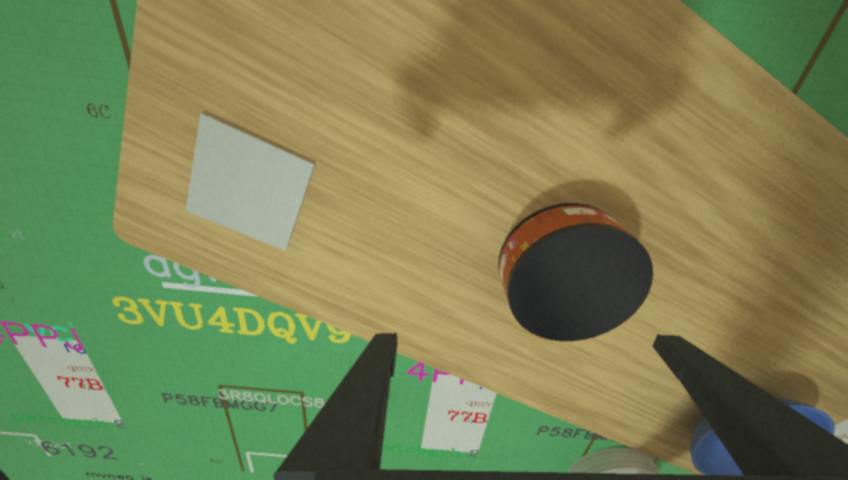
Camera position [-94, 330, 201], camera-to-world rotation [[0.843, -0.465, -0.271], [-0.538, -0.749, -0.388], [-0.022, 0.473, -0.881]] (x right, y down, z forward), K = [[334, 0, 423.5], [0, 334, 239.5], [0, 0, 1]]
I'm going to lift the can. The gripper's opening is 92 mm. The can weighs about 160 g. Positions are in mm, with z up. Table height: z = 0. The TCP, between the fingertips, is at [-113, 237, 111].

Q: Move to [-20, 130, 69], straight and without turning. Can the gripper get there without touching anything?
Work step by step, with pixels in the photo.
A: Path of the gripper's tip: [524, 339] to [756, 342]
Height above the table: 111 mm to 69 mm
Nothing is in the way.
Answer: Yes
